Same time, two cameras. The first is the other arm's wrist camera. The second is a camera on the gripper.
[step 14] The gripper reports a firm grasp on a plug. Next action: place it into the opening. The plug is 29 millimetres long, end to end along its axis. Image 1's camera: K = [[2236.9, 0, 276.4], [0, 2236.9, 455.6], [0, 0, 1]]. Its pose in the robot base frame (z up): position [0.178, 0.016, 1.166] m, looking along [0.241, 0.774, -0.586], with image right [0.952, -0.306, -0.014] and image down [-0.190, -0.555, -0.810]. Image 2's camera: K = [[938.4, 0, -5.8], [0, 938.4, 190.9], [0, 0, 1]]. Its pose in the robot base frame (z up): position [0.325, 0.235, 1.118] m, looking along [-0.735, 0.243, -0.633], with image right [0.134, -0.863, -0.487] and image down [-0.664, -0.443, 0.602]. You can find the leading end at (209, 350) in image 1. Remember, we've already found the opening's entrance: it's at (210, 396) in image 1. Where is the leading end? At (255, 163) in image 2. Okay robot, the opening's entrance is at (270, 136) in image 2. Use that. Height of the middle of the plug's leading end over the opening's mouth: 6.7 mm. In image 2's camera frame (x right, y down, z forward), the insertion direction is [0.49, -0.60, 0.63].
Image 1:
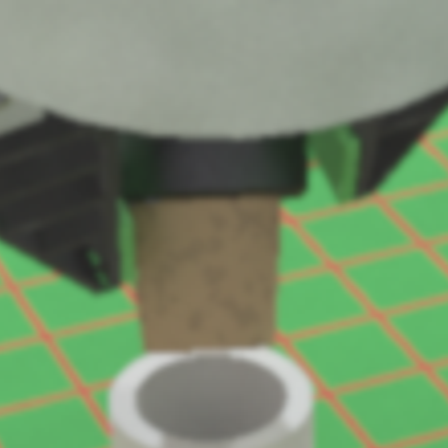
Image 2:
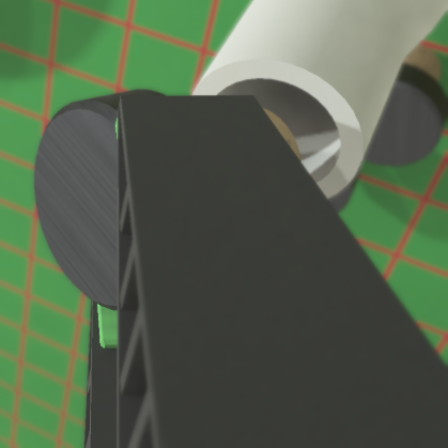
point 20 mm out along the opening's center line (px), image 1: (205, 257)
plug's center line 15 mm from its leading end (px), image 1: (203, 226)
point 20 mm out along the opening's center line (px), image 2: (223, 224)
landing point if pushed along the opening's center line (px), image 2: (270, 135)
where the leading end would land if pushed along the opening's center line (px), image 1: (211, 396)
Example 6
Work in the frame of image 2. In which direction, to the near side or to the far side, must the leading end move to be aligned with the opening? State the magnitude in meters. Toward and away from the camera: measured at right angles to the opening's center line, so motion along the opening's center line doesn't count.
0.0001 m to the far side
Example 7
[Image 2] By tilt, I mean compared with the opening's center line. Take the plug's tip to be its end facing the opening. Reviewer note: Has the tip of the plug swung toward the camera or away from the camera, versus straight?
The tip has swung 7° away from the camera.
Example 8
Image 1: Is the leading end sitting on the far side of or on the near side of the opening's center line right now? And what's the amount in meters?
0.0001 m to the far side
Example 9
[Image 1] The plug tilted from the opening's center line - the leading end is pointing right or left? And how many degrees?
1 degree right
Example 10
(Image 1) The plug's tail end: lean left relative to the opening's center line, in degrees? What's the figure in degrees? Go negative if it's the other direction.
1
